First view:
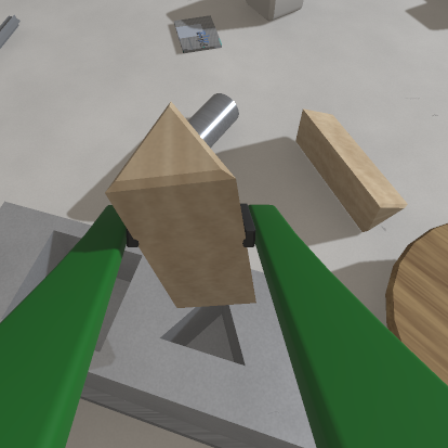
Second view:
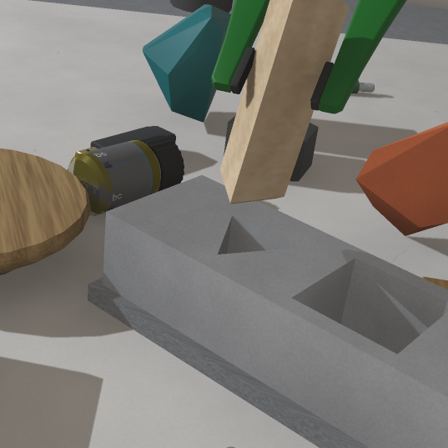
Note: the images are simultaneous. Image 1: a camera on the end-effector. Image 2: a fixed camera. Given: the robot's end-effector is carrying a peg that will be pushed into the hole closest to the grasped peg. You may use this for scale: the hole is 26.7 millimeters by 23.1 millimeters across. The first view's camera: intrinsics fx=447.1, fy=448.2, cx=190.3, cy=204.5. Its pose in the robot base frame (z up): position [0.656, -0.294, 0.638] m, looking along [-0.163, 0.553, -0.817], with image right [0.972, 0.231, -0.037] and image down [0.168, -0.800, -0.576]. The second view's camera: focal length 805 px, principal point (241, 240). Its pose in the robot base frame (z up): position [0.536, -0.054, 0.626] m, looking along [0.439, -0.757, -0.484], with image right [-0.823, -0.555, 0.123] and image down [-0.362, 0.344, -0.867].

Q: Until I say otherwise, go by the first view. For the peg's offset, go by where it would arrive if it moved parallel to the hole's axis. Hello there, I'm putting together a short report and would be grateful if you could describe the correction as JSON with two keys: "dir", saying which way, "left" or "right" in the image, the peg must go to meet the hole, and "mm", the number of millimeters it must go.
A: {"dir": "left", "mm": 2}
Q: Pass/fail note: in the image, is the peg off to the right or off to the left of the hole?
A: Off to the right
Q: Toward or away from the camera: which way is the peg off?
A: Away from the camera
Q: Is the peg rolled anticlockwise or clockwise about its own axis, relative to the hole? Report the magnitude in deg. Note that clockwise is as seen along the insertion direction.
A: 18° anticlockwise
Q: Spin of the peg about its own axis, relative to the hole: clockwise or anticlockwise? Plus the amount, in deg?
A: 18° anticlockwise
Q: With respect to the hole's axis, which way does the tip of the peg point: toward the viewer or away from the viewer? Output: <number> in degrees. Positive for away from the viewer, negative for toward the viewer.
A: +4
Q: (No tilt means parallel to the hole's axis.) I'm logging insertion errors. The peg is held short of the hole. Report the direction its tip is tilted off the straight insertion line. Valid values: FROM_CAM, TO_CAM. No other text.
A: FROM_CAM
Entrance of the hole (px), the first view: (209, 327)
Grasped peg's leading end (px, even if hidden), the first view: (215, 285)
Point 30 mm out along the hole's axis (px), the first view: (208, 285)
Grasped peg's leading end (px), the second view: (243, 192)
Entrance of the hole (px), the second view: (249, 238)
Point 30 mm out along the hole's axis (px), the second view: (262, 150)
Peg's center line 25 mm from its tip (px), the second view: (268, 116)
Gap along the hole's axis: 0.018 m
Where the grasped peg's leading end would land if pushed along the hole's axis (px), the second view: (236, 244)
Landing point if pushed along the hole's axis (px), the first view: (215, 309)
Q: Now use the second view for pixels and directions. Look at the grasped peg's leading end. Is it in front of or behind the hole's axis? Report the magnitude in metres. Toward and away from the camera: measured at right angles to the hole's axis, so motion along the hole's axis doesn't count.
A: 0.005 m in front
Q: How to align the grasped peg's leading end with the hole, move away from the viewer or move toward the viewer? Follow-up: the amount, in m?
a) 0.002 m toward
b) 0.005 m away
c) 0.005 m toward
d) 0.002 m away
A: b
